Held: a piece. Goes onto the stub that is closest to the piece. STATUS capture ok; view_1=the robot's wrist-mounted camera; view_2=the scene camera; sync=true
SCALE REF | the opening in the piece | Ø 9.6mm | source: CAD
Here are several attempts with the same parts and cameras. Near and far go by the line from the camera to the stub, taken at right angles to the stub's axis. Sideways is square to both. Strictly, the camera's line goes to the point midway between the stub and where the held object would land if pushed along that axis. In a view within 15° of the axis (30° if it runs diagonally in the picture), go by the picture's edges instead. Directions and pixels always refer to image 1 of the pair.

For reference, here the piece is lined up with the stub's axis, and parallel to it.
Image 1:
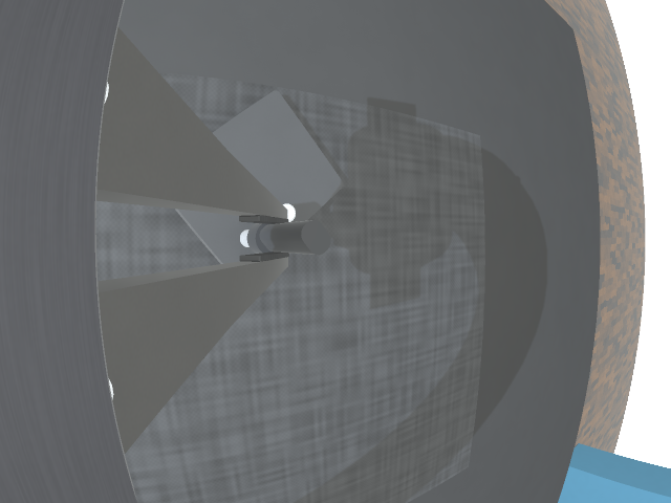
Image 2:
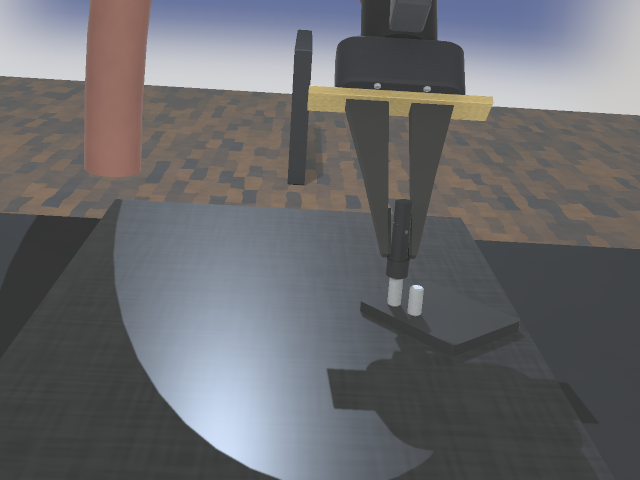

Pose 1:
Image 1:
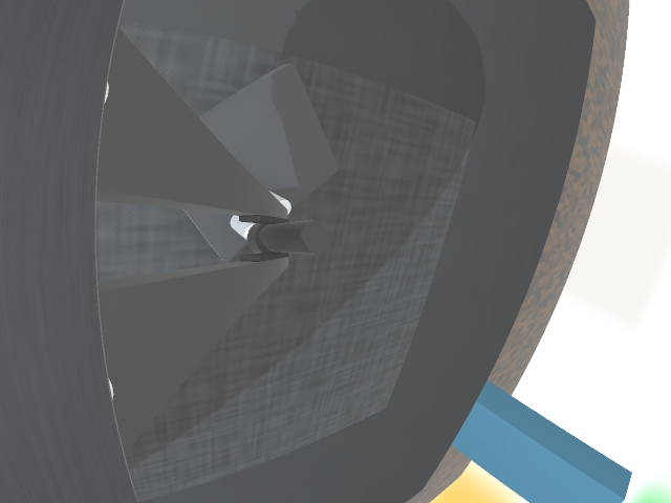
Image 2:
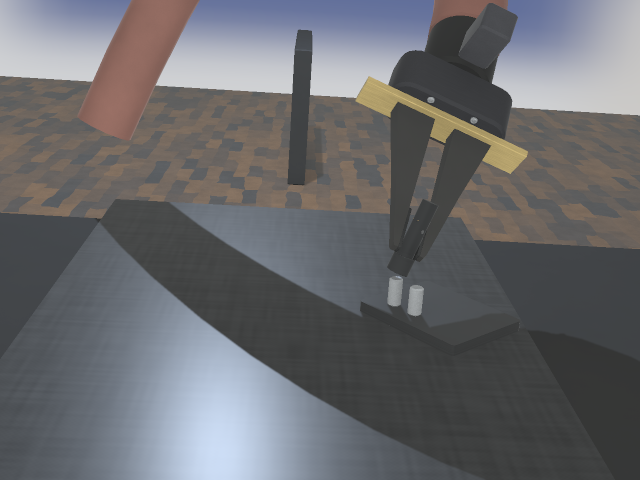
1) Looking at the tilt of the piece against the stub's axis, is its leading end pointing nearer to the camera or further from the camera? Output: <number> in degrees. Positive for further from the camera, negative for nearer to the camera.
20
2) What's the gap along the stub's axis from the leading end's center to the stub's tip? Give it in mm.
5 mm

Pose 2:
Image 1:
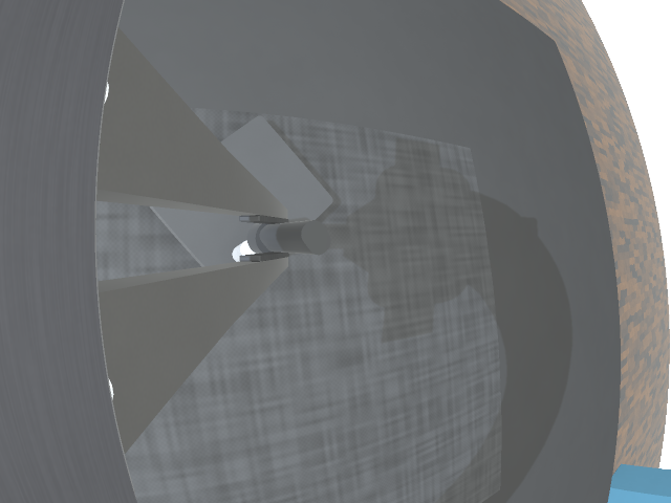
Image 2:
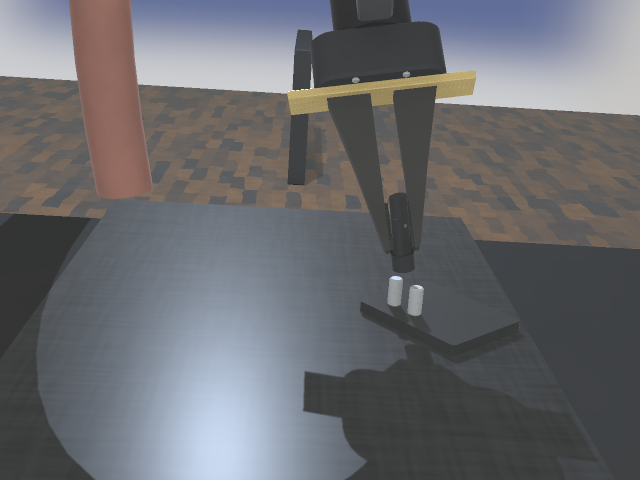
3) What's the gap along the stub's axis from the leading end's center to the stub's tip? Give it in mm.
8 mm

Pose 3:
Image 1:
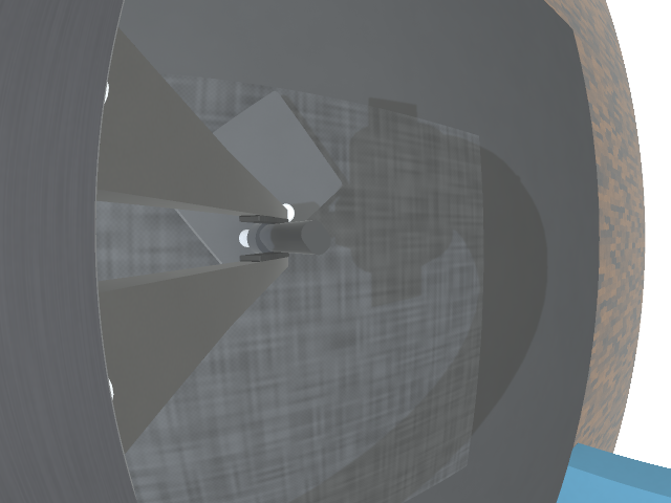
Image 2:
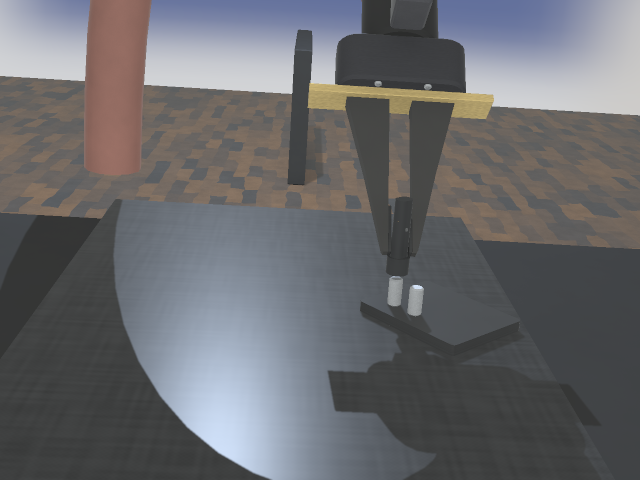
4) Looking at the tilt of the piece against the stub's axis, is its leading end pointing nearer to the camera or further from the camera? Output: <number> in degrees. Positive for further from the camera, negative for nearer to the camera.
0
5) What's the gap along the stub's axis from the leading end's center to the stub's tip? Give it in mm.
4 mm

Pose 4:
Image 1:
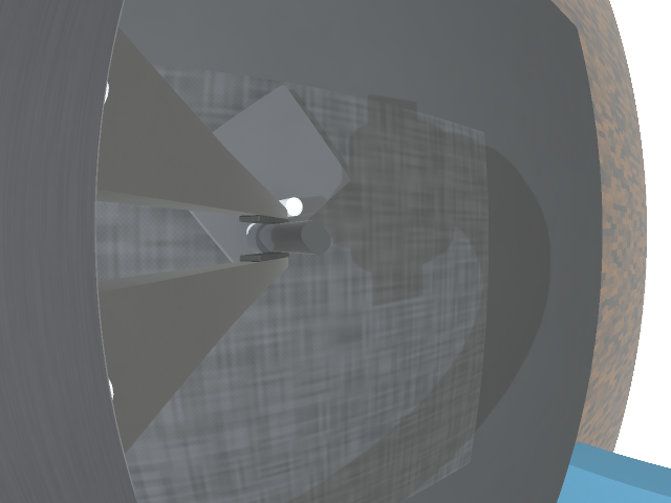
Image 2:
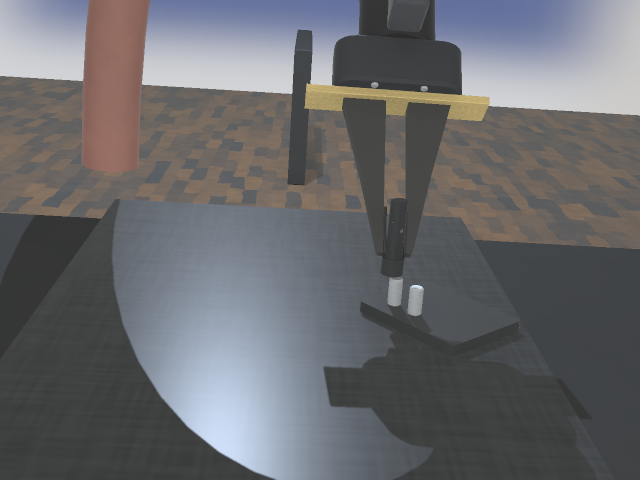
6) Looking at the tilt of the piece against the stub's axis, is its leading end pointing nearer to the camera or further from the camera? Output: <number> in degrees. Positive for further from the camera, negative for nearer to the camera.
0
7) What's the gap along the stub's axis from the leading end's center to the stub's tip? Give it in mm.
2 mm

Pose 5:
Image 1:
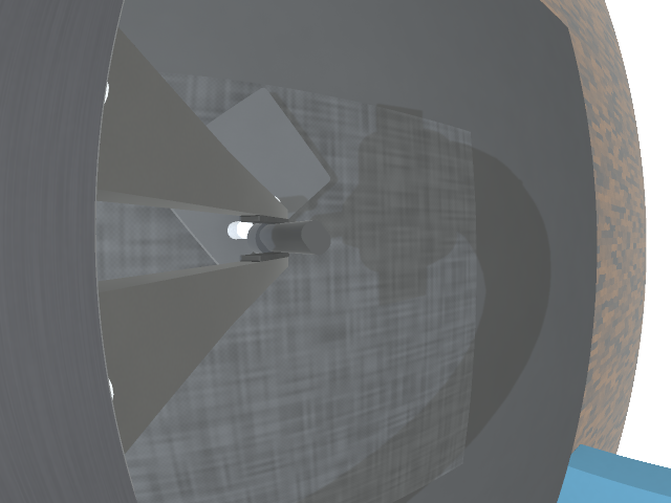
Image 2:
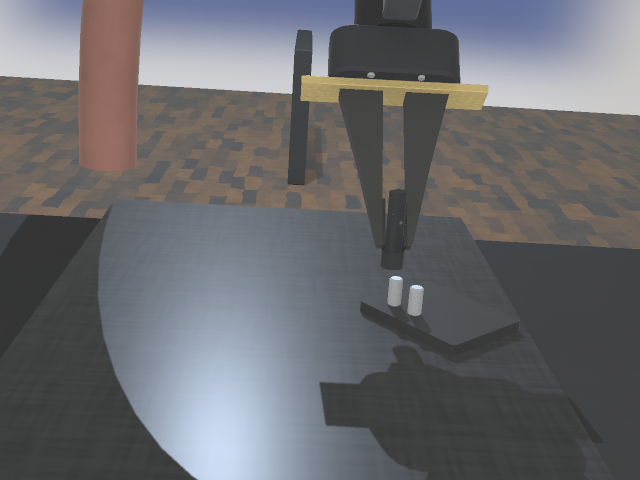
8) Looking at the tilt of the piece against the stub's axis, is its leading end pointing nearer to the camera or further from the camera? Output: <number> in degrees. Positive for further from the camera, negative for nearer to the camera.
0
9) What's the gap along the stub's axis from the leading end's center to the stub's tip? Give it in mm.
10 mm
